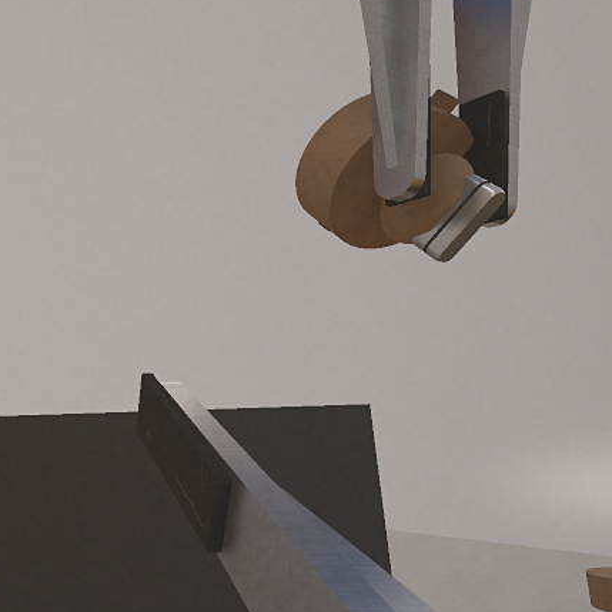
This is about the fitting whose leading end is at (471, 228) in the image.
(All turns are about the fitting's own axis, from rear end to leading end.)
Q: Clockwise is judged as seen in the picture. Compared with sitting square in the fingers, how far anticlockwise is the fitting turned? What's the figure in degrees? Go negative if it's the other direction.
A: -7
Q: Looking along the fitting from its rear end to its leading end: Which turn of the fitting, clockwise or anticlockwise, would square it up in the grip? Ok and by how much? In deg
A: 7° clockwise
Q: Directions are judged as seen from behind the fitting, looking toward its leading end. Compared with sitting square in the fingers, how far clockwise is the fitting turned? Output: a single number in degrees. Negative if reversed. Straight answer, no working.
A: -7
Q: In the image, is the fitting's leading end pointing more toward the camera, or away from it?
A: Toward
